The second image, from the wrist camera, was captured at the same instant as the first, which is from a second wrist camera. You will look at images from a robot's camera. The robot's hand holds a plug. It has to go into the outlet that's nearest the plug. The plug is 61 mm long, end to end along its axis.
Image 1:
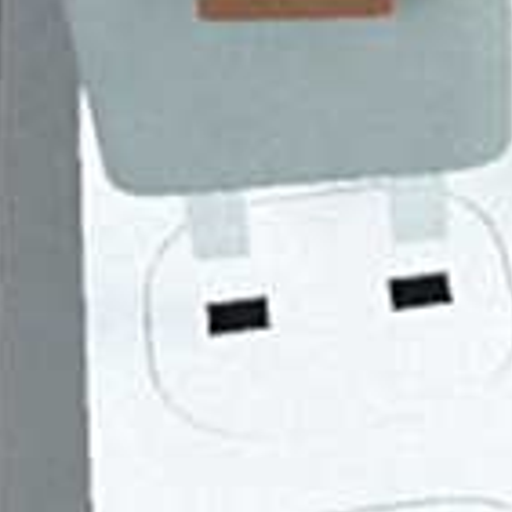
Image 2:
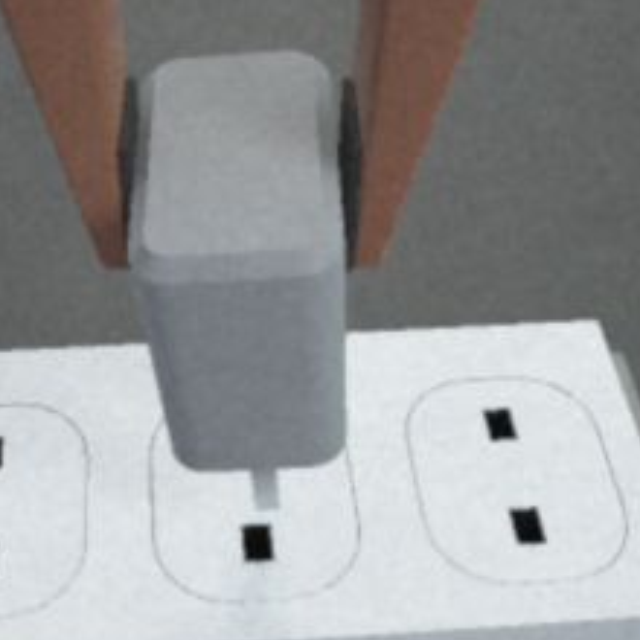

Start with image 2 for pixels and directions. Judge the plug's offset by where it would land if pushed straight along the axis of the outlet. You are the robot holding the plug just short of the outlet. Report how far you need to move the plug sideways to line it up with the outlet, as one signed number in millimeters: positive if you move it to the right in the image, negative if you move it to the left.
-2 mm
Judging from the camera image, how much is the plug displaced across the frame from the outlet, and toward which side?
2 mm toward the right
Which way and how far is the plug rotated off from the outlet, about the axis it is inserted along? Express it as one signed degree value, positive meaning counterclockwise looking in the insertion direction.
-4°
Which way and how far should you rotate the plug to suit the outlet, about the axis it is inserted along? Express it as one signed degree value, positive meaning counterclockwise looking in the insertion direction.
+4°
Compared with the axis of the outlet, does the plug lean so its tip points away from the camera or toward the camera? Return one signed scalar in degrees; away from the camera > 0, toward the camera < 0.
1
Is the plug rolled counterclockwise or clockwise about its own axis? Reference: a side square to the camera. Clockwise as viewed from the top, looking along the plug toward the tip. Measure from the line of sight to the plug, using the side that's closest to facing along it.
clockwise
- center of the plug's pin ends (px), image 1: (321, 241)
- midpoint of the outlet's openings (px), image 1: (329, 303)
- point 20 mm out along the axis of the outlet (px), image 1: (316, 194)
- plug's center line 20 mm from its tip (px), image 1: (305, 107)
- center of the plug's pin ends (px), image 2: (266, 439)
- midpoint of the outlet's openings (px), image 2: (252, 489)
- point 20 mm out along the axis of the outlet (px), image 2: (253, 419)
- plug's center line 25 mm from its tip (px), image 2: (255, 339)
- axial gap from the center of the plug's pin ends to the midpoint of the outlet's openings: 1.4 cm
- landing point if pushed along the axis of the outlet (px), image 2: (264, 489)
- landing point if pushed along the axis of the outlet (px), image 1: (329, 318)
